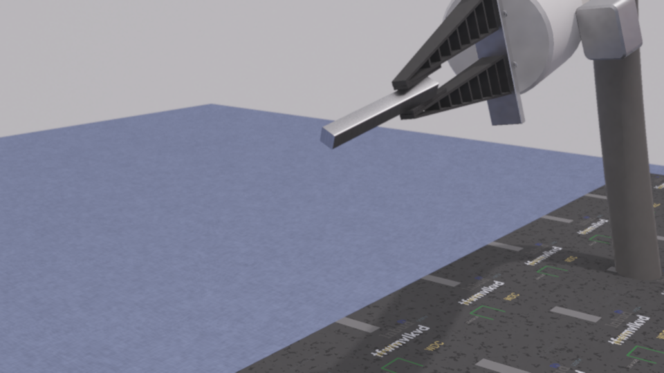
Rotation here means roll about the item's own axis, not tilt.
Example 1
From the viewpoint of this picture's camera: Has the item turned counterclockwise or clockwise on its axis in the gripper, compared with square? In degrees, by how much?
31° clockwise
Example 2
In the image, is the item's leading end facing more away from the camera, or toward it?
Toward
